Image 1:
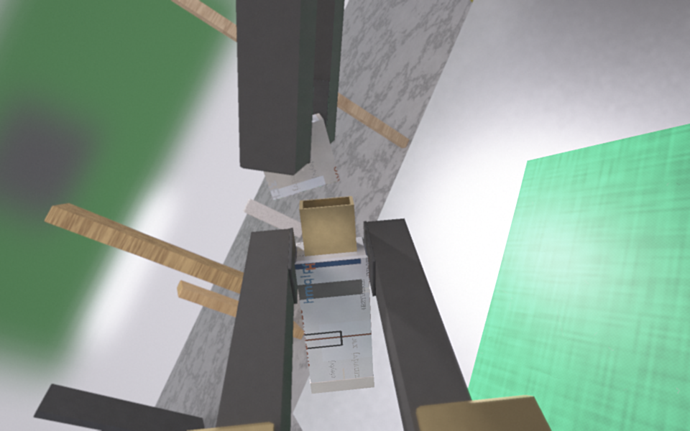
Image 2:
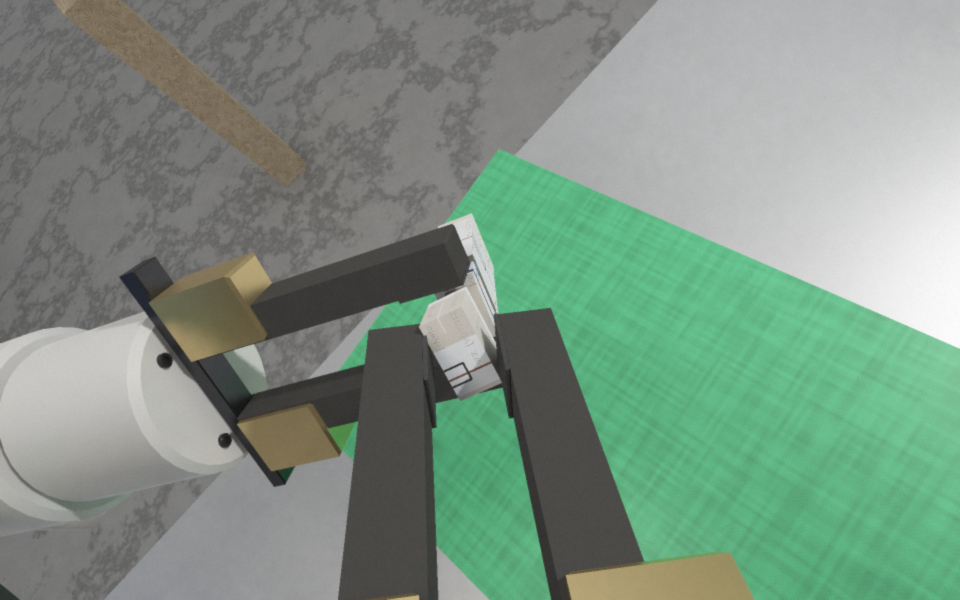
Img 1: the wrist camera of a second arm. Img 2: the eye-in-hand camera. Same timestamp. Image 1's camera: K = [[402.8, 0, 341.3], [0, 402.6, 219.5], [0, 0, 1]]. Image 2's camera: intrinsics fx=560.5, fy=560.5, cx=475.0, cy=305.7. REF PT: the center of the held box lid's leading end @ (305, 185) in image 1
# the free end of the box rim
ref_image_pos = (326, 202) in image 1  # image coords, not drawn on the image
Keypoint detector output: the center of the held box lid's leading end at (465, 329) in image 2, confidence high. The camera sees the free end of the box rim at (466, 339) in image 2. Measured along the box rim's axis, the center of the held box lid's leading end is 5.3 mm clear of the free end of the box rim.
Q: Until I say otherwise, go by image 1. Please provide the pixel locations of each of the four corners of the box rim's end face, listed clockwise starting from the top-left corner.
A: (299, 200), (352, 195), (354, 204), (299, 209)
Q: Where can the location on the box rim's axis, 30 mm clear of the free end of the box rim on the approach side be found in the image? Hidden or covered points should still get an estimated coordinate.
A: (317, 99)
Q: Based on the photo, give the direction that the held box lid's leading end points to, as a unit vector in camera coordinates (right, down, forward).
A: [0.25, 0.87, 0.42]
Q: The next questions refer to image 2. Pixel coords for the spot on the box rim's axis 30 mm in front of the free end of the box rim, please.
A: (466, 407)
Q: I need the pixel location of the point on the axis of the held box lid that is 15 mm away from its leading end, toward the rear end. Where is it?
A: (461, 350)
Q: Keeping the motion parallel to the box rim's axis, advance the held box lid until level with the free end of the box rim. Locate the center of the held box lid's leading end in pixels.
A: (465, 319)
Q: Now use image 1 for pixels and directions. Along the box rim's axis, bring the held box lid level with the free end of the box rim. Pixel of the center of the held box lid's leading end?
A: (307, 201)
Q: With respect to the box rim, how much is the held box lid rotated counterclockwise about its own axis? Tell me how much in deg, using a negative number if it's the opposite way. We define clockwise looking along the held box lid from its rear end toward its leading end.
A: 5.6
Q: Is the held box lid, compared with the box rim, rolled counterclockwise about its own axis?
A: Yes
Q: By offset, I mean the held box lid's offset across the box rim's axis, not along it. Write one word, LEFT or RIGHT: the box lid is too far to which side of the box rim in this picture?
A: LEFT
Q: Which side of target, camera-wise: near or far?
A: Far.
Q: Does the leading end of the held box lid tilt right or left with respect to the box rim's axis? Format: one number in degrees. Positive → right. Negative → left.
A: 10.6
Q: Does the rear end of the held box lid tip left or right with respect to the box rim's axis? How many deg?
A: Left, 10.6 degrees
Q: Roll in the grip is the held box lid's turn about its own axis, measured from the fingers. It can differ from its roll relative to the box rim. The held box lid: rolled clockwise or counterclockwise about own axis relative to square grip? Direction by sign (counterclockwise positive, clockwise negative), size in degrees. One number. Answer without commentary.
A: 20.7
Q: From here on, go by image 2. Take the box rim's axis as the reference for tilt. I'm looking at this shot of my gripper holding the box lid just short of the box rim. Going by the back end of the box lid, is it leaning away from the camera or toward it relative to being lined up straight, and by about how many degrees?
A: Toward the camera, 10.1°
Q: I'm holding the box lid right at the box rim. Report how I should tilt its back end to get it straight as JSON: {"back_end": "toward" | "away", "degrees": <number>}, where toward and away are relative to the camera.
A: {"back_end": "away", "degrees": 10.1}
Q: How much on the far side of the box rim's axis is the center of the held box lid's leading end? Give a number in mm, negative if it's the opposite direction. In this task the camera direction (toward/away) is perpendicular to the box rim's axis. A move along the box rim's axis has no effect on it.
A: -6
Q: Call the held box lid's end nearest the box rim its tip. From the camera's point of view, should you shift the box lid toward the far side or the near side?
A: The far side
